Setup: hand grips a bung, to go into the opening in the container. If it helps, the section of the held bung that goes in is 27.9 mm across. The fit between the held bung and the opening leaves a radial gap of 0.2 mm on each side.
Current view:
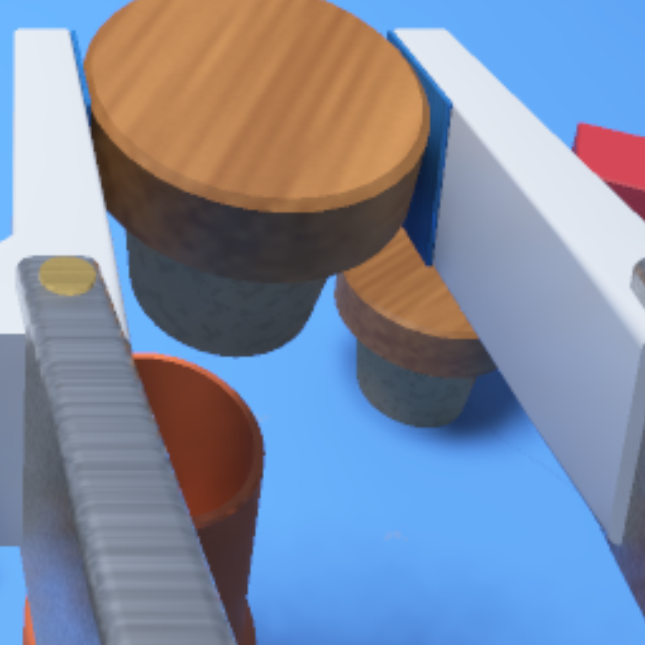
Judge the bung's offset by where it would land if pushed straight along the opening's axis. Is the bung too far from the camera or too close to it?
Too close to the camera, by 3.8 mm.
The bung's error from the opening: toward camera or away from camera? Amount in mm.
Toward camera, 3.8 mm.
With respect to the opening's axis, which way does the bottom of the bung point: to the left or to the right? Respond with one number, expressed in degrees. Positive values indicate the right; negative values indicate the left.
-2
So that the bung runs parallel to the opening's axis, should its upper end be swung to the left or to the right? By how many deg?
2 degrees left
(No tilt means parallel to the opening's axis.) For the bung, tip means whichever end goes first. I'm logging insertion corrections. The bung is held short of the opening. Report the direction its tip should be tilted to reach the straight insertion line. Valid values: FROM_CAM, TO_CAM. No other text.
TO_CAM
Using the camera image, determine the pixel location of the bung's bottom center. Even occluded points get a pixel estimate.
x=220, y=278
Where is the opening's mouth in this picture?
x=154, y=432
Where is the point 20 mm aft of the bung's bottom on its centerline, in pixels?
x=238, y=167
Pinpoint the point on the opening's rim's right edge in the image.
x=254, y=451
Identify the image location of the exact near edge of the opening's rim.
x=144, y=516
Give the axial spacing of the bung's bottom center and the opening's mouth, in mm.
33.0
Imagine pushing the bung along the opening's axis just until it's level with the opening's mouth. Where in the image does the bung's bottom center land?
x=201, y=463
